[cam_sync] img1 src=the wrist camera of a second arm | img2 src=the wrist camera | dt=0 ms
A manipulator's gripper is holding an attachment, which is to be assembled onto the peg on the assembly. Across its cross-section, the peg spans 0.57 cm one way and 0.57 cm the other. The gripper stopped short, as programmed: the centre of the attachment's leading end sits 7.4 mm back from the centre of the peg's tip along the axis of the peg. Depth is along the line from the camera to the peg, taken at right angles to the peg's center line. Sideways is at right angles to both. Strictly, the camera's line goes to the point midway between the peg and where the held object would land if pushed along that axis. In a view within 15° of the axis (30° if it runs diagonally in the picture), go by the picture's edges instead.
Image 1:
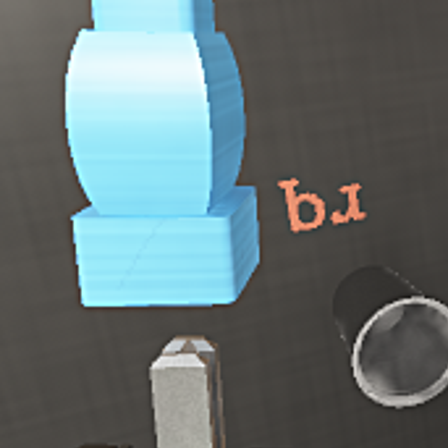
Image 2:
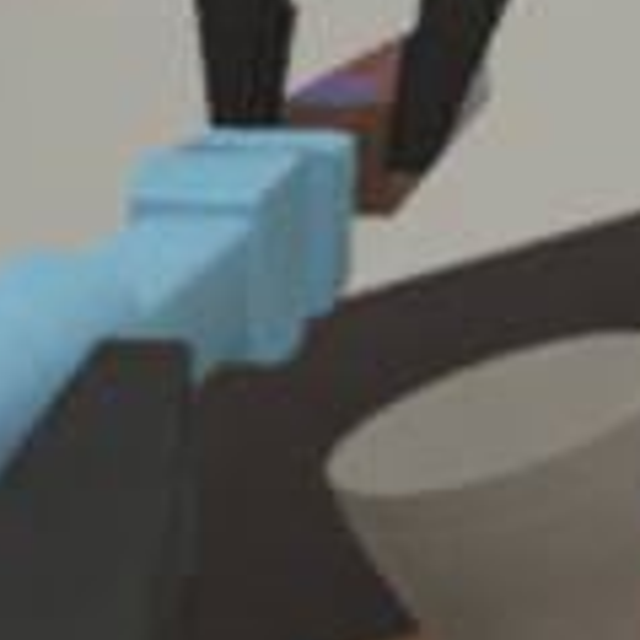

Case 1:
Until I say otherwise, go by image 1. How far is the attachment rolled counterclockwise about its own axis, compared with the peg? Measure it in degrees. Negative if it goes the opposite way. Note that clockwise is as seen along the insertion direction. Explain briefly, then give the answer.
Across its leading end, its midline runs from (107, 283) to (249, 280)
Matched to the peg, that would run from (107, 283) to (249, 280)
So it's rolled about 0°
Final answer: 0

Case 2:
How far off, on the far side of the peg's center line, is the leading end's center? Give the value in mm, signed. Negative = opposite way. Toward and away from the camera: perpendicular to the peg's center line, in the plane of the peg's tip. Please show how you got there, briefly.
Image 1: leading end at (179, 281), peg at (184, 345)
Image 2: leading end at (275, 208), peg at (294, 193)
Let g be the gap along the axis, d the offset away from image 1's camera, and s the offset to the right in image 1
s ≈ 0.0 mm
In image 1 it looks 6.8 mm out along the axis: 0.92 g + 0.39 d = 6.8
In image 2 it looks 0.0 mm across the axis (down is positive): 0.91 d - 0.41 s = 0.0
Solving: g = 7.4 mm, d = 0.0 mm
Final answer: 0.0

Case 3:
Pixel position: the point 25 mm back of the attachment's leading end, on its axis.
(159, 44)

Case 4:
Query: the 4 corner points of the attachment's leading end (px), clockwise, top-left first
(78, 308), (131, 262), (261, 260), (234, 305)

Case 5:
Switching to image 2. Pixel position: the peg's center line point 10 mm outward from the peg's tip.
(268, 214)

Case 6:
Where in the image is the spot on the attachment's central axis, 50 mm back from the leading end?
(71, 377)

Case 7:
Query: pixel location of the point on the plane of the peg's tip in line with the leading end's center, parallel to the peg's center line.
(294, 193)

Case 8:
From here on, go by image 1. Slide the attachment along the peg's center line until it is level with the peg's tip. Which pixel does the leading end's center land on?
(184, 345)
